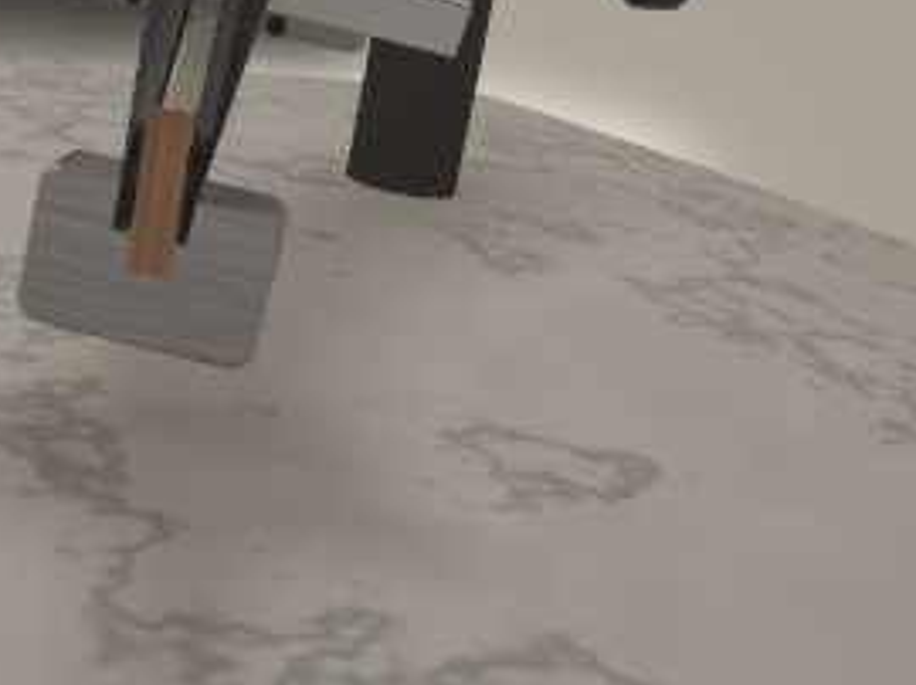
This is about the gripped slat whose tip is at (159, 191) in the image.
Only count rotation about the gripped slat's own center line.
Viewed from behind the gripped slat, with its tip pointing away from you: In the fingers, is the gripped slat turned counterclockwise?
no
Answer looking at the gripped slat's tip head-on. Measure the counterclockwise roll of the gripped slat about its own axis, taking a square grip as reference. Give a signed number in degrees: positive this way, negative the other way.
5
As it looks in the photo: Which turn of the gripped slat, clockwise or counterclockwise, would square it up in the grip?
clockwise
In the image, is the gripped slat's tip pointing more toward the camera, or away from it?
toward
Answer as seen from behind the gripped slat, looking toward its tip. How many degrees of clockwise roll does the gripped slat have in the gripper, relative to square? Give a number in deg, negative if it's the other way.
5
